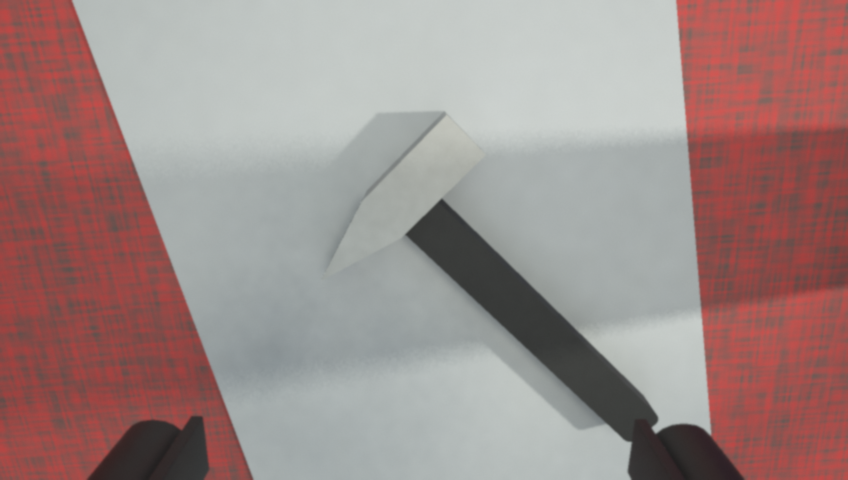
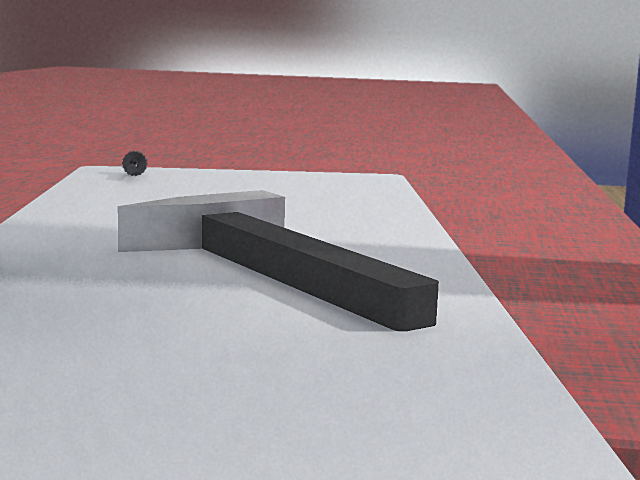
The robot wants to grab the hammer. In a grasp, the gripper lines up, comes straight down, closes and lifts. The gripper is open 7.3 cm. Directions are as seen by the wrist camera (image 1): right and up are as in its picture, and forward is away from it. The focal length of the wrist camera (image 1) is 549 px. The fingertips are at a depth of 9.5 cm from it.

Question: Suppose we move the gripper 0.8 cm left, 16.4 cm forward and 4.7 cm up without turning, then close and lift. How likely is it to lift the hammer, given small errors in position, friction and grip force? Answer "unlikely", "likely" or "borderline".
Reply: borderline

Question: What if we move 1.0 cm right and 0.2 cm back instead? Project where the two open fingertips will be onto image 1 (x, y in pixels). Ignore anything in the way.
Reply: [261, 446] and [692, 449]

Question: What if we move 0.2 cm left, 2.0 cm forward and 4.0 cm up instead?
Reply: [237, 213] and [585, 216]

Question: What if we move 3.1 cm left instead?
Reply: [27, 442] and [450, 444]

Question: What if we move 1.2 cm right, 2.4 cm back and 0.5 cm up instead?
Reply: [228, 468] and [795, 472]

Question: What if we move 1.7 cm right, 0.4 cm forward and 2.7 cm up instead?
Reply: [309, 282] and [715, 285]

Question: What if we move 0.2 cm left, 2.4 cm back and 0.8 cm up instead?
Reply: [116, 450] and [681, 454]

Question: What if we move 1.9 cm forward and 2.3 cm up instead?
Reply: [243, 296] and [596, 299]
